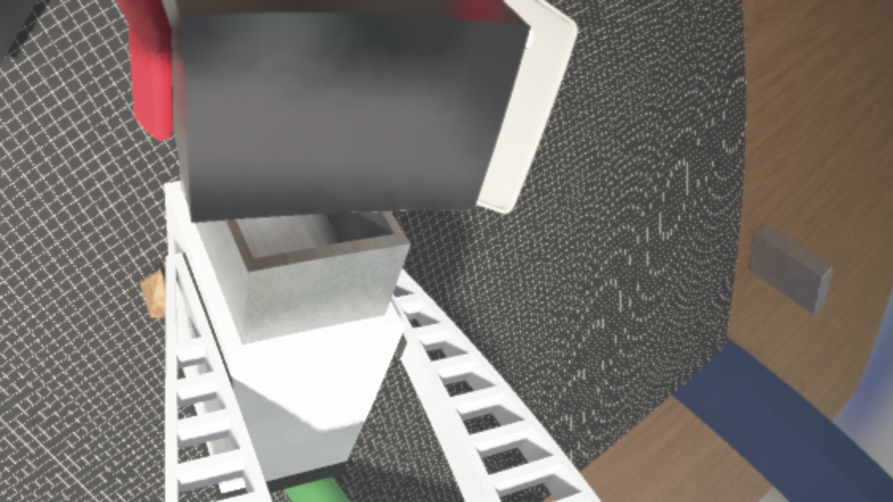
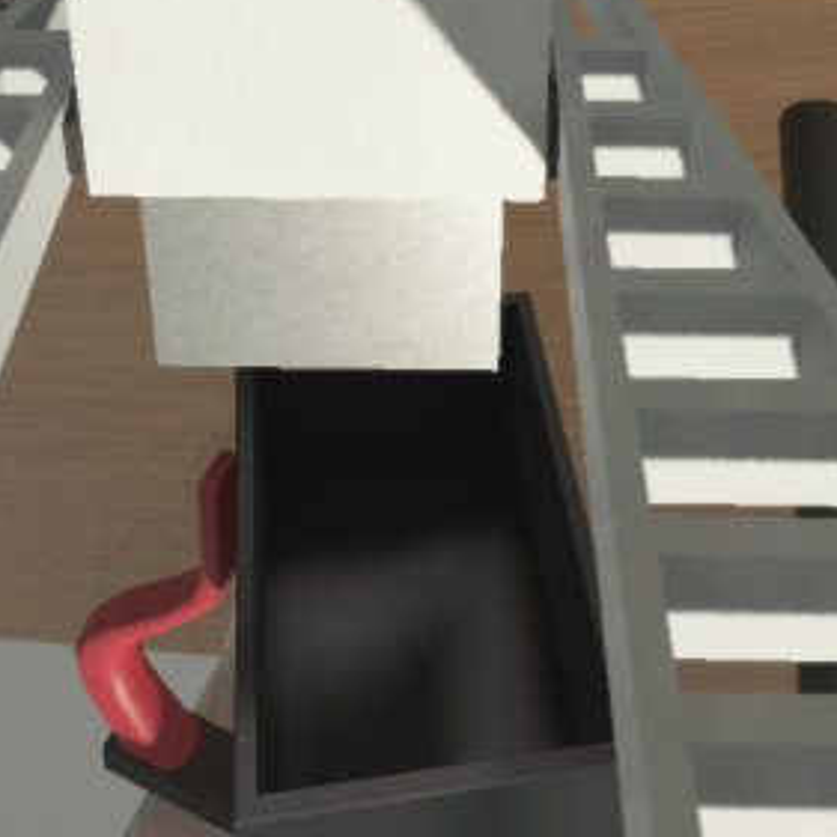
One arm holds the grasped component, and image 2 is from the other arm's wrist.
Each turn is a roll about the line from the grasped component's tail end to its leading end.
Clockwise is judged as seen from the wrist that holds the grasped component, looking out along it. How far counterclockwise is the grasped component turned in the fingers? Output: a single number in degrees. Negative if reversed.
-30
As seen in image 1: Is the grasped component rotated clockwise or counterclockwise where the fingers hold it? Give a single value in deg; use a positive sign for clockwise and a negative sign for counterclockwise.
30
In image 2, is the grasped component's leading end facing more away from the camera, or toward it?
Toward
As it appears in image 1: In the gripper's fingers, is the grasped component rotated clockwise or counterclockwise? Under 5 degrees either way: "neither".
Clockwise
